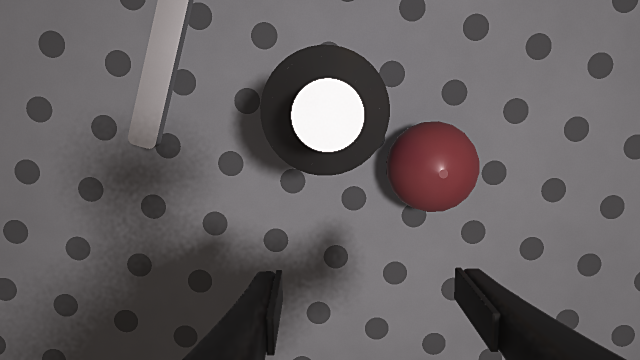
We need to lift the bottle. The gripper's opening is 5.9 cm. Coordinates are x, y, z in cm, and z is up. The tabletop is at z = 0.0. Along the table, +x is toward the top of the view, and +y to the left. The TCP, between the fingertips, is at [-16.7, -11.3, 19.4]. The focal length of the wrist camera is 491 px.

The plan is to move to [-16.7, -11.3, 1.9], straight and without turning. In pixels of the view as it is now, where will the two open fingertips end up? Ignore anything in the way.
[298, 189] and [383, 188]

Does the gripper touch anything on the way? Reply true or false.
true

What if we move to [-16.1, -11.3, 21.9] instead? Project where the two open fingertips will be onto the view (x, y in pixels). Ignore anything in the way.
[276, 300] and [479, 297]

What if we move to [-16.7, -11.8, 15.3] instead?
[300, 248] and [439, 247]
